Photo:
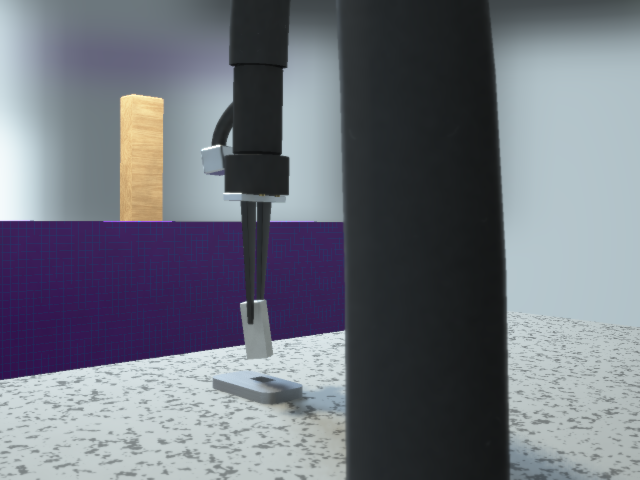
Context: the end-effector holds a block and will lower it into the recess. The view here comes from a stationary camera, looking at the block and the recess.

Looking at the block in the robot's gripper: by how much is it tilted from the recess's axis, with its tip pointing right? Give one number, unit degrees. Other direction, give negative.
8

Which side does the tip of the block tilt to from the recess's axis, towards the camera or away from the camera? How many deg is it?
Towards, 2°

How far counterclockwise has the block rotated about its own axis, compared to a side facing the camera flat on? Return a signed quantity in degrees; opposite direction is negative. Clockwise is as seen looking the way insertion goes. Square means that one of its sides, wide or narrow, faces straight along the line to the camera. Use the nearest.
-25

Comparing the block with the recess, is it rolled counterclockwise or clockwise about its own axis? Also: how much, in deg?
Counterclockwise, 27°

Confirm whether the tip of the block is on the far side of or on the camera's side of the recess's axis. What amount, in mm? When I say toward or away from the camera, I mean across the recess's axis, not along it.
Hard to tell from this view: somewhere between 16.0 mm to the camera's side and 0.0 mm. I'd look again from closer, or from another side.

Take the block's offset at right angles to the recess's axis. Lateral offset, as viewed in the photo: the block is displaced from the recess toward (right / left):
Left
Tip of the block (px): [260, 357]
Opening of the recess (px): [262, 379]
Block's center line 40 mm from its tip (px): [254, 312]
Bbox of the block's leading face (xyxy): [247, 355, 272, 359]
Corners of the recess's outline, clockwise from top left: [248, 378], [261, 376], [276, 380], [263, 382]
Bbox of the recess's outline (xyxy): [248, 376, 276, 382]
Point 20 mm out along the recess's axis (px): [262, 356]
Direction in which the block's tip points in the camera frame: [0.13, 0.99, 0.02]
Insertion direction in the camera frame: [-0.02, 1.00, 0.04]
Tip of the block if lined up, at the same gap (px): [262, 356]
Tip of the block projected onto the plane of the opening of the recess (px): [260, 380]
